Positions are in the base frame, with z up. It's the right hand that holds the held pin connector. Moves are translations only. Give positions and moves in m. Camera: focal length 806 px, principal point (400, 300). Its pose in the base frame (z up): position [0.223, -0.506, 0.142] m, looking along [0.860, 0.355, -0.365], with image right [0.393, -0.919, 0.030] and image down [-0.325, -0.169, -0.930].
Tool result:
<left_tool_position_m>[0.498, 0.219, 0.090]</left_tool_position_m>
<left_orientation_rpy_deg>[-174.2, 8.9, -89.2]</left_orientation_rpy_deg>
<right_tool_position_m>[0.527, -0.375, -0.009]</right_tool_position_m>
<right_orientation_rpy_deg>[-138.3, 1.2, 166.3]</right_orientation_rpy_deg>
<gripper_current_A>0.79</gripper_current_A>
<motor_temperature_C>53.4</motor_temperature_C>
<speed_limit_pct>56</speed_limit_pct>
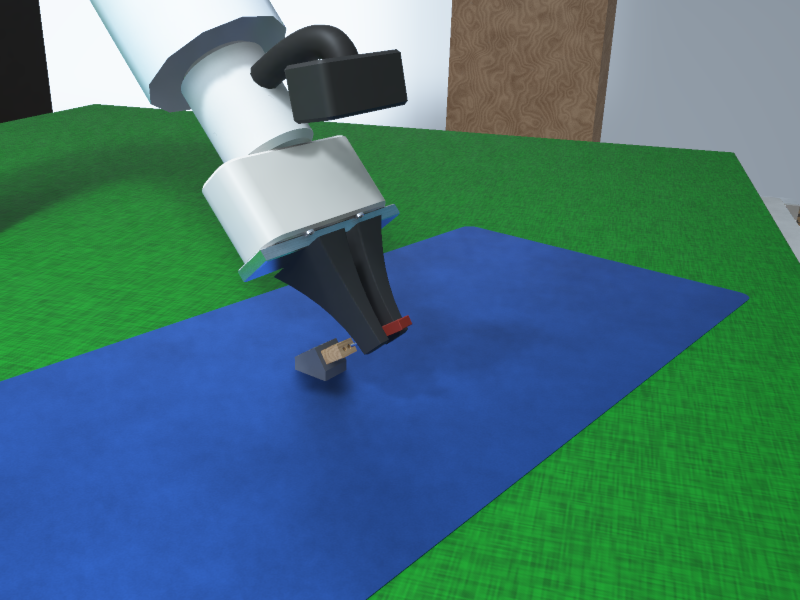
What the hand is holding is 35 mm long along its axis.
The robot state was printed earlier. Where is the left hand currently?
[0.498, 0.219, 0.090]
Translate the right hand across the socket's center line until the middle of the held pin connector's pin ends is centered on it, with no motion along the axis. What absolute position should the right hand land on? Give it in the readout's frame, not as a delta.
[0.528, -0.375, -0.009]
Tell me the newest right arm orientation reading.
[-138.3, 1.2, 166.3]
